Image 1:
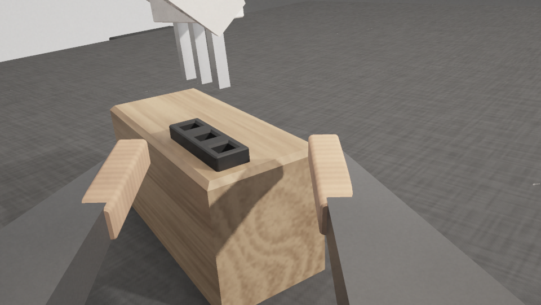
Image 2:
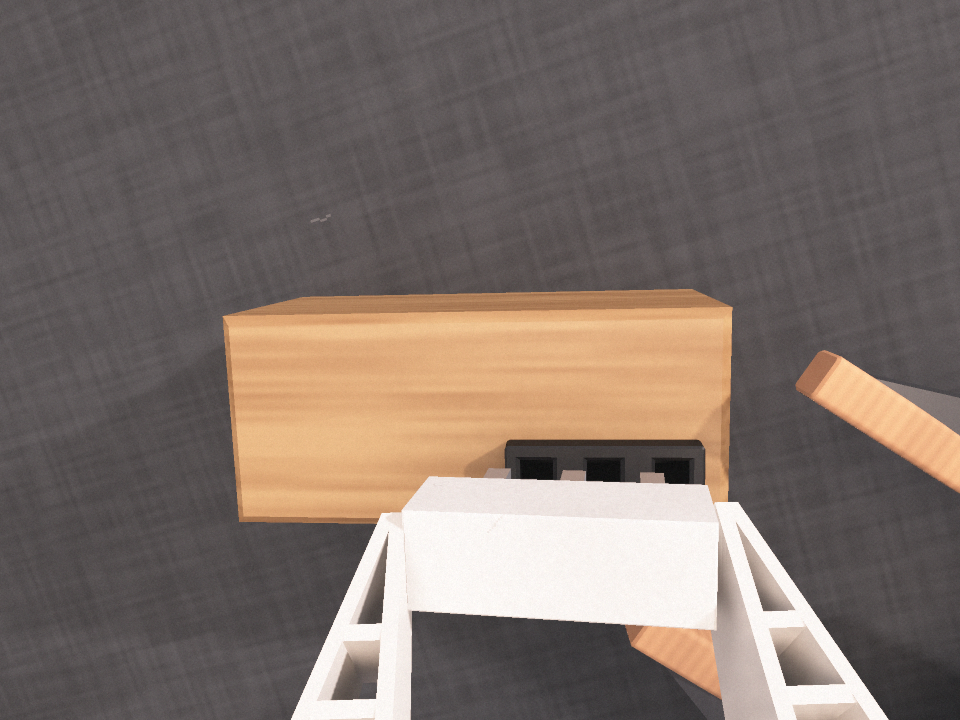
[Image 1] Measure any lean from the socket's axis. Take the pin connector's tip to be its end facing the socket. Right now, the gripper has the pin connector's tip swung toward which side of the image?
Right
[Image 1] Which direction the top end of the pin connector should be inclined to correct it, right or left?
It should be inclined to the right.
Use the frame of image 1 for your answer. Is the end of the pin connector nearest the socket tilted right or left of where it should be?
right
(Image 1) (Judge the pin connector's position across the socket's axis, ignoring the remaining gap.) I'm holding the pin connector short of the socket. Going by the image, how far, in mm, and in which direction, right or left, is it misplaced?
1.7 mm, right
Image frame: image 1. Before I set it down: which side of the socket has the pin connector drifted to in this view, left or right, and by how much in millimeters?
Right, 1.7 millimeters
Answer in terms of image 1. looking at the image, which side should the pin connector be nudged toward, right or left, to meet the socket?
left
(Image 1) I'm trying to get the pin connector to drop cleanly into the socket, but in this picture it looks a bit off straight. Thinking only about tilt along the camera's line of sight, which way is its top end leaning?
Away from the camera
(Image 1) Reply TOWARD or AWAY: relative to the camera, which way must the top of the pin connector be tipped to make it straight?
TOWARD
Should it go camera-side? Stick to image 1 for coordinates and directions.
Yes.
